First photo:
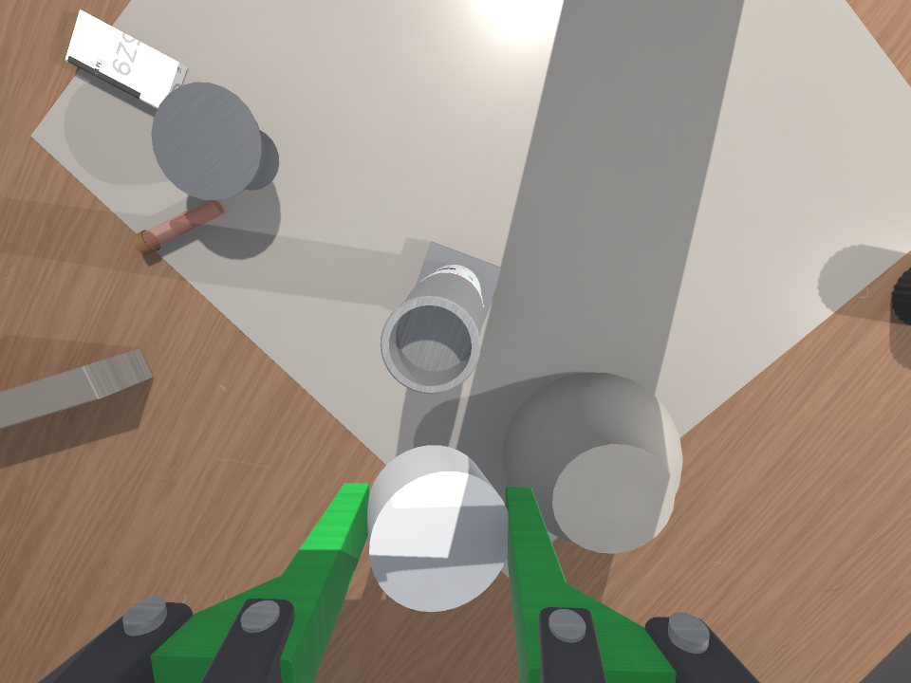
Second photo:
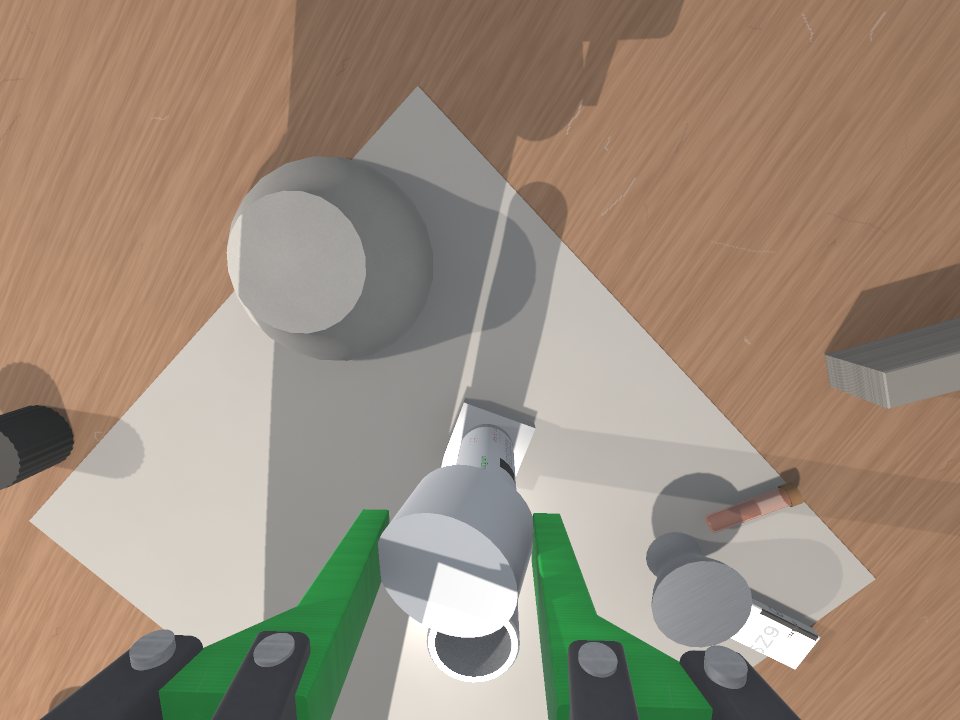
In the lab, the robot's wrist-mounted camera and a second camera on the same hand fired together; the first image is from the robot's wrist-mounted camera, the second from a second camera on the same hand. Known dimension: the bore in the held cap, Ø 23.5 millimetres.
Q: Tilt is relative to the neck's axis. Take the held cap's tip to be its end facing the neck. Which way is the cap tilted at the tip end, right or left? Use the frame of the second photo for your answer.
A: Right
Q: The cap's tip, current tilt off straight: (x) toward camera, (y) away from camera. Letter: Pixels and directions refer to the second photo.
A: x
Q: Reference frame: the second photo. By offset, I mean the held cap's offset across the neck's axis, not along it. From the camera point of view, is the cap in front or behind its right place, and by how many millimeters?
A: In front, 34.7 mm
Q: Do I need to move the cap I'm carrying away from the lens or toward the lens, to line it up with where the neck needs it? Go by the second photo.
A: I need to move it away from the lens.
